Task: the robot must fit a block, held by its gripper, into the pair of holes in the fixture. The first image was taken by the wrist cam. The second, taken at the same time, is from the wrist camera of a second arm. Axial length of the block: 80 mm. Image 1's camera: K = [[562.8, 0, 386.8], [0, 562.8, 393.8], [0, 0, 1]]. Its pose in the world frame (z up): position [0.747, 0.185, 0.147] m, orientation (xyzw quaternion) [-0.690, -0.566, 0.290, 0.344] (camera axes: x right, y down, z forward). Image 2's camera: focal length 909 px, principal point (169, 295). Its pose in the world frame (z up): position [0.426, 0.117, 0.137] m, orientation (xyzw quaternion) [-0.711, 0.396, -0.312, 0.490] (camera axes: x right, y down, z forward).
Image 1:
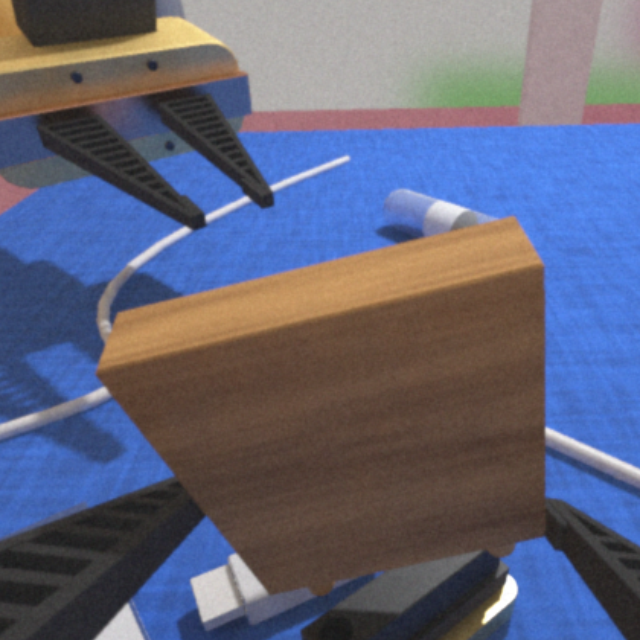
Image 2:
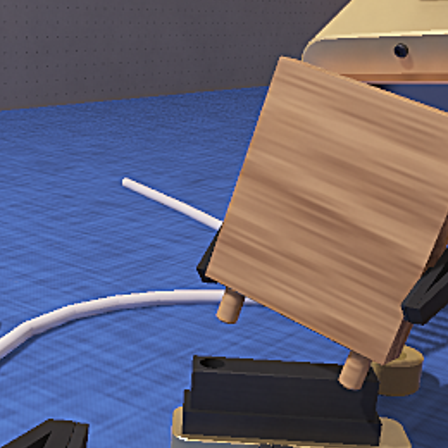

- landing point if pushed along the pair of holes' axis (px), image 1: (410, 578)
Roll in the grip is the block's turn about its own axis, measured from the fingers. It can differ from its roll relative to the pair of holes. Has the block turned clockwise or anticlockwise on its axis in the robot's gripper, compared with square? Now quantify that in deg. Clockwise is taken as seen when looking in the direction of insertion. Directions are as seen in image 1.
anticlockwise, 11 deg
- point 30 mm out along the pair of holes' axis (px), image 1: (411, 492)
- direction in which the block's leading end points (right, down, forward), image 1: [0.20, 0.69, 0.70]
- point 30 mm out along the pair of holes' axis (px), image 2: (294, 273)
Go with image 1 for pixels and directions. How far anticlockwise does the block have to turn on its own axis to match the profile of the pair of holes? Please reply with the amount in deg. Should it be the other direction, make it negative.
33
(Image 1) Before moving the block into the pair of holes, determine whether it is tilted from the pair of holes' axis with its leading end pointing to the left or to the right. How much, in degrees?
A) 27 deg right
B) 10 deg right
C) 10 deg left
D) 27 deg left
B
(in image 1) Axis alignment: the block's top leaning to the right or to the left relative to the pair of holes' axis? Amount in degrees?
left, 10 deg
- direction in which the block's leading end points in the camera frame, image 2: [-0.30, 0.90, 0.31]
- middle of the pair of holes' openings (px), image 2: (284, 367)
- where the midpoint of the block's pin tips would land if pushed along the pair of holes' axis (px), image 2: (283, 367)
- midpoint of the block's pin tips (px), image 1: (410, 564)
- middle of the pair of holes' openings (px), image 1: (409, 579)
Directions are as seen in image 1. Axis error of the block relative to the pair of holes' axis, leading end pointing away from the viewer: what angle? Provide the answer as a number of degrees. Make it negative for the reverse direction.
10
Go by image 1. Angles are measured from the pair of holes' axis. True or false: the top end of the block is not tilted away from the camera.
True
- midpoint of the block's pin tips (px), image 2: (285, 351)
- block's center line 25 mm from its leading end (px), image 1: (390, 507)
